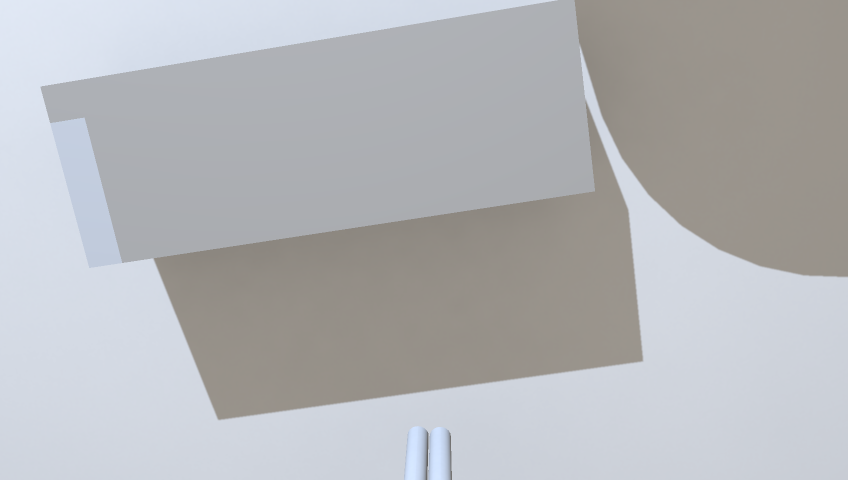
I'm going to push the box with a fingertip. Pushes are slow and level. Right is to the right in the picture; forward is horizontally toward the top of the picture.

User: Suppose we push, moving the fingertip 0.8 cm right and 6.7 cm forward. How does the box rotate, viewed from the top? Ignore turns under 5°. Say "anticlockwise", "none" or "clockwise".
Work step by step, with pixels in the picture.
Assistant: The push goes from [428, 471] to [479, 99].
In the picture, it goes mostly up.
The center of mass is at [330, 133].
The push's line passes right of the center of mass.
Pushing up, right of the center of mass, turns it counterclockwise.
Answer: anticlockwise
